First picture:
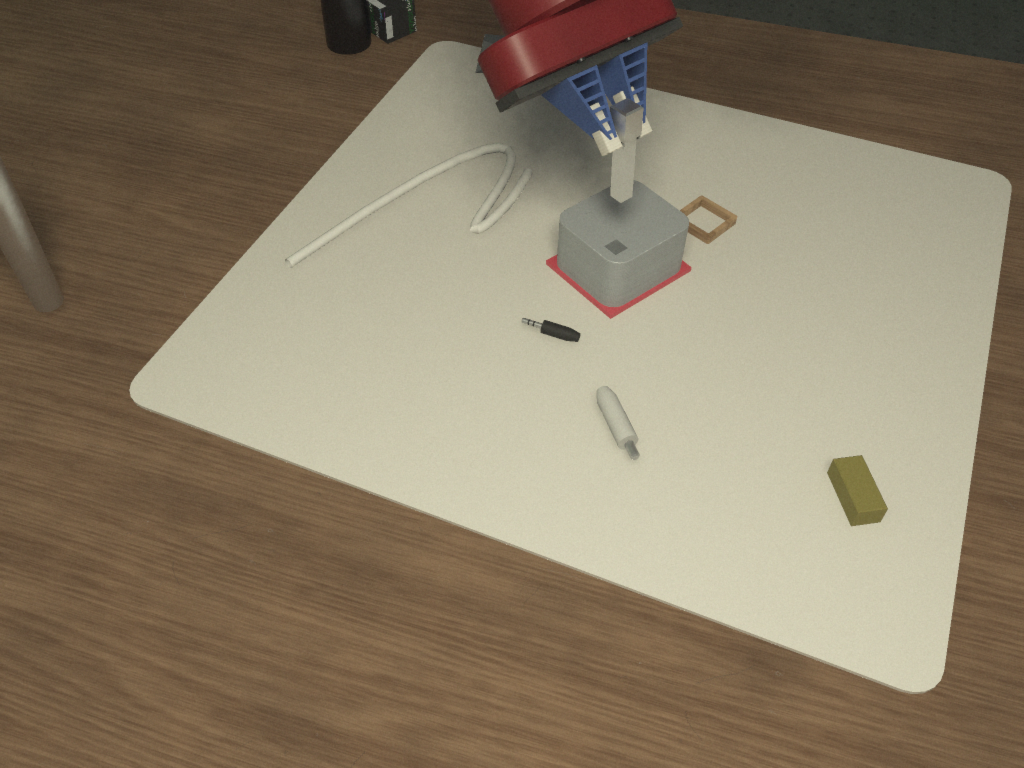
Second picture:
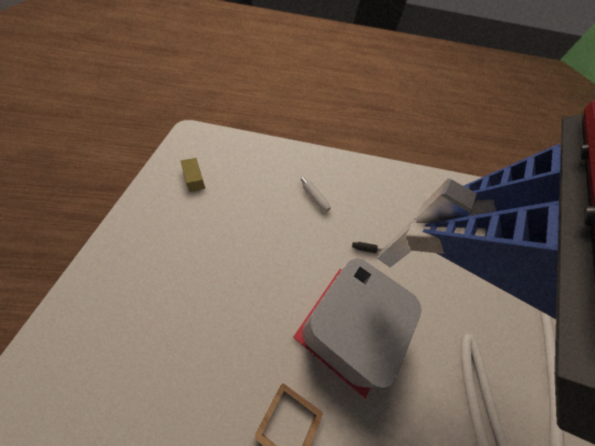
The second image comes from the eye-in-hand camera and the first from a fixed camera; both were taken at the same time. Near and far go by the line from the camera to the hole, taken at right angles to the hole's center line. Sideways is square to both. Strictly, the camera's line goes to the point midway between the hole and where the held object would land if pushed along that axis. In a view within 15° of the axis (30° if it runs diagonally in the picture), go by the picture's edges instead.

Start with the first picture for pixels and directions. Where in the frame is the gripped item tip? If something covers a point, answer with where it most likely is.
[621, 196]
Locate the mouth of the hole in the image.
[616, 247]
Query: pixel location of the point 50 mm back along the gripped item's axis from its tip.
[625, 124]
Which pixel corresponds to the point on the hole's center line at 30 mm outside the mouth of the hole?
[620, 208]
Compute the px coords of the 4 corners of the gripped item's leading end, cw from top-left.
[611, 196], [621, 190], [630, 197], [620, 203]
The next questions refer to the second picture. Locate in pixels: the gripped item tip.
[385, 258]
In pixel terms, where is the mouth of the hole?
[362, 275]
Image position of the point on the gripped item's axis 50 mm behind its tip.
[441, 210]
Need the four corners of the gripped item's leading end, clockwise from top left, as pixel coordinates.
[382, 249], [394, 257], [389, 267], [377, 258]
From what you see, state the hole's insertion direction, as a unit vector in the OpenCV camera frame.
[-0.13, 0.56, 0.82]
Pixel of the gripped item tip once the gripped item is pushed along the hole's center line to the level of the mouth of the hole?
[364, 279]
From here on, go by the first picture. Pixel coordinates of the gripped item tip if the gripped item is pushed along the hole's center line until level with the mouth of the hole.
[615, 243]
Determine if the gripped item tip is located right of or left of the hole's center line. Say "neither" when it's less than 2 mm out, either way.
neither
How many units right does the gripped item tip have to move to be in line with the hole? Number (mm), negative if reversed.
0.5
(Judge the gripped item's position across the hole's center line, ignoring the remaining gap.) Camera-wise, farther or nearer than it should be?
Farther
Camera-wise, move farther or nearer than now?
Nearer
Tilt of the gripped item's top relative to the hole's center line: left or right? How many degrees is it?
Left, 3°
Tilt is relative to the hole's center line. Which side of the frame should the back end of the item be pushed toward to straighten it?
Right
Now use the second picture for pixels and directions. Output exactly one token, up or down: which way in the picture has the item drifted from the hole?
down
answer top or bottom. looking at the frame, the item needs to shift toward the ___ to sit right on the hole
top
